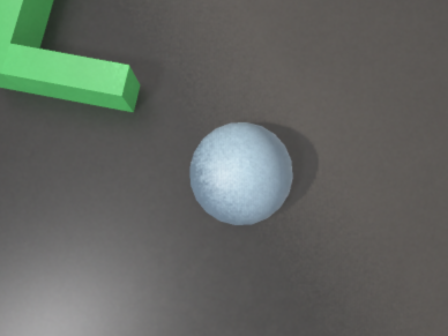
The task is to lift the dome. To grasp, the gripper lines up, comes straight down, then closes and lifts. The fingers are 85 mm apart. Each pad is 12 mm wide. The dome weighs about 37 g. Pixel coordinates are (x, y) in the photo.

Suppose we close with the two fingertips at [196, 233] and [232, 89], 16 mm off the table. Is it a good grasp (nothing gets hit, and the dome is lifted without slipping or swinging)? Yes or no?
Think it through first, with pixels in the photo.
Way in: clear.
The fingers overlap it by 13 mm from their tips.
They meet a corner or a slope.
That's too steep for friction to hold.
Answer: No
